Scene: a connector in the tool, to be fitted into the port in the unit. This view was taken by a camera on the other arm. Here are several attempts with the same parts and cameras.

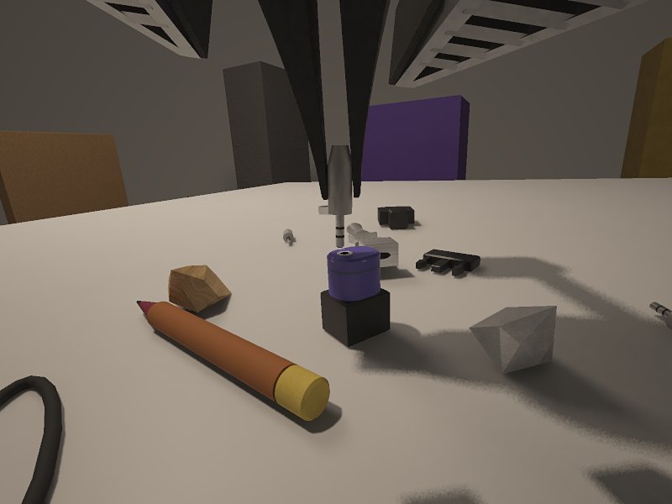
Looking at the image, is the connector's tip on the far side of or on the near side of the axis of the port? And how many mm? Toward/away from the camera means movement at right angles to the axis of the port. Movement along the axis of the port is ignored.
2.6 mm to the near side
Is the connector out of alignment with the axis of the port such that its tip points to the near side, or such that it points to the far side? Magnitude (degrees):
1° to the far side
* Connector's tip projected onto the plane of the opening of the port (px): (340, 255)
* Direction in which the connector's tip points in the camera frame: [0.00, 0.96, 0.28]

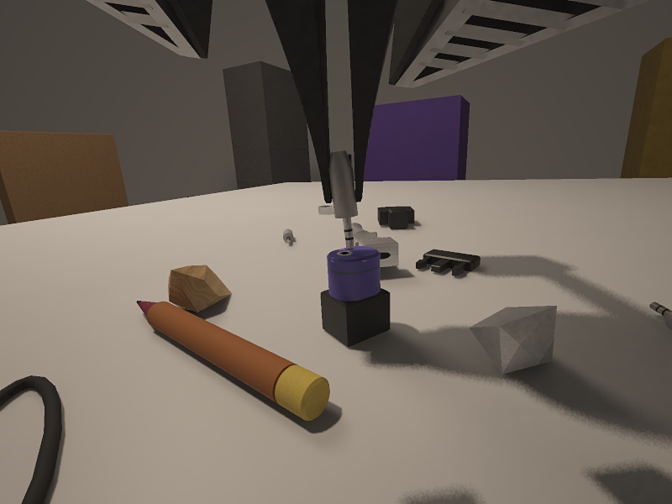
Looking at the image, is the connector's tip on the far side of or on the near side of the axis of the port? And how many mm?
1.3 mm to the far side
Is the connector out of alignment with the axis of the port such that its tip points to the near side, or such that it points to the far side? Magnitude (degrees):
1° to the near side
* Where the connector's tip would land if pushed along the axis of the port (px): (350, 252)
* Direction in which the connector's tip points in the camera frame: [0.13, 0.96, 0.25]

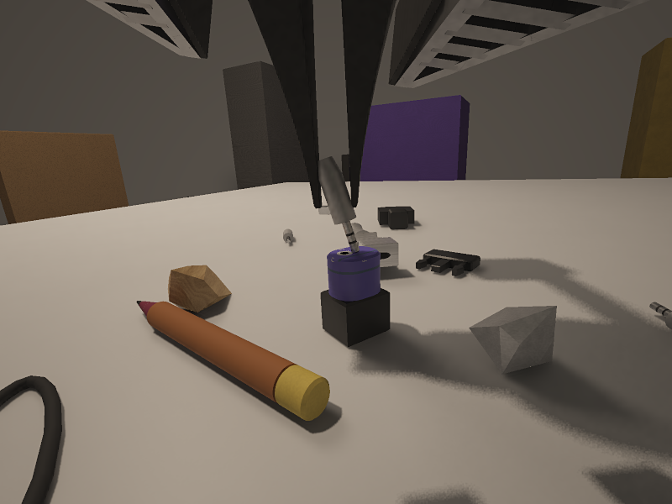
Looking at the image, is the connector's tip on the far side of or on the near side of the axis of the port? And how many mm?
0.7 mm to the near side
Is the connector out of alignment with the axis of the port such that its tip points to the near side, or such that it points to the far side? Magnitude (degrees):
2° to the near side
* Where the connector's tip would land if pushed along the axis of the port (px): (356, 253)
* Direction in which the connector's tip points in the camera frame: [0.32, 0.92, 0.22]

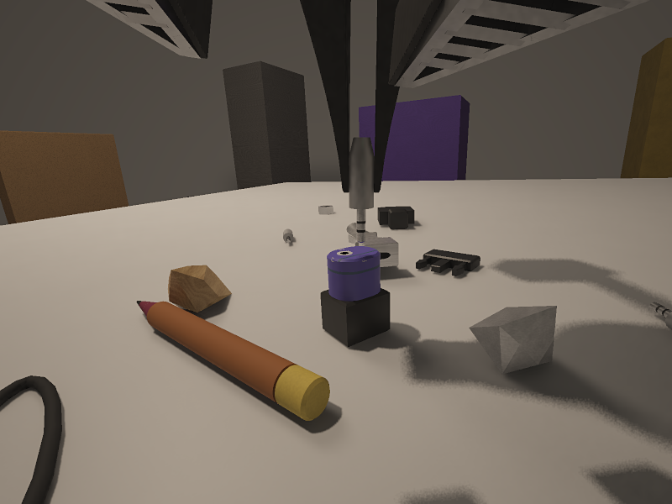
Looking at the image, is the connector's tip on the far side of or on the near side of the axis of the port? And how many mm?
4.5 mm to the near side
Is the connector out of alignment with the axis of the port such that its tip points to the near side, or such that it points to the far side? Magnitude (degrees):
2° to the far side
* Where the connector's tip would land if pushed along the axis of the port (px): (361, 255)
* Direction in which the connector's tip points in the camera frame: [0.02, 0.95, 0.30]
